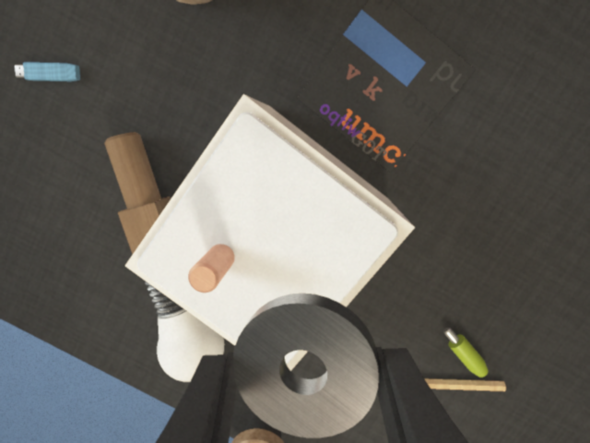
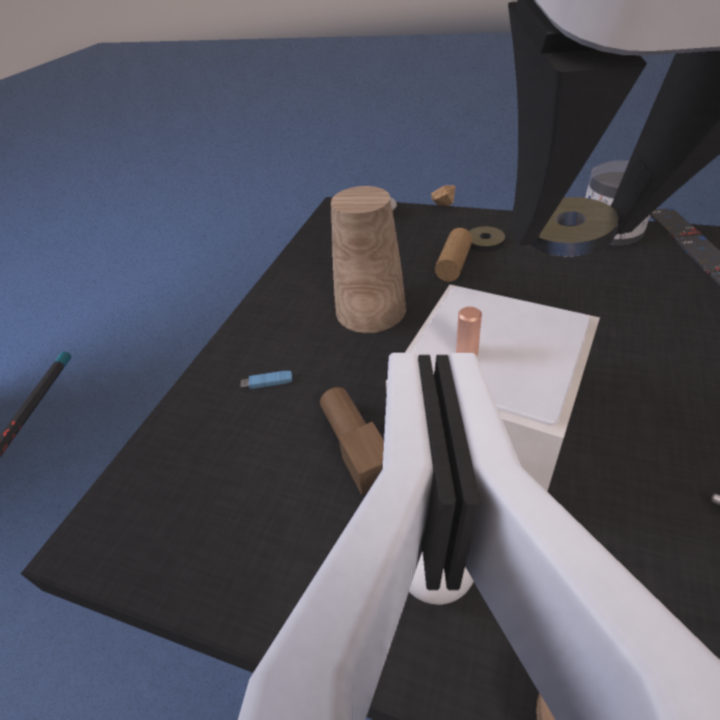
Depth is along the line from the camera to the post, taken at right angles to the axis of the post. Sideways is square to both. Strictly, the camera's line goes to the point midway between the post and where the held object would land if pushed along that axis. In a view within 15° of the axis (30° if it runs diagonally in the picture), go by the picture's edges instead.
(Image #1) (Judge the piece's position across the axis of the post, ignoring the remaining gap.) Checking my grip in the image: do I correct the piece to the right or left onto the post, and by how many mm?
Left, 42.6 mm

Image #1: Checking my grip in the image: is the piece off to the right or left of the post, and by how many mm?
Right, 42.6 mm

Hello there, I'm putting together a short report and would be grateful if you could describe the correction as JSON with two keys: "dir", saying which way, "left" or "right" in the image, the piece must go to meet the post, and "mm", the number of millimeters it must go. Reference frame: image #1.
{"dir": "left", "mm": 42.6}

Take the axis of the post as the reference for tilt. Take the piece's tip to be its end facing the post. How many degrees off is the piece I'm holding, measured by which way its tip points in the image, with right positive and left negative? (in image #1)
6°
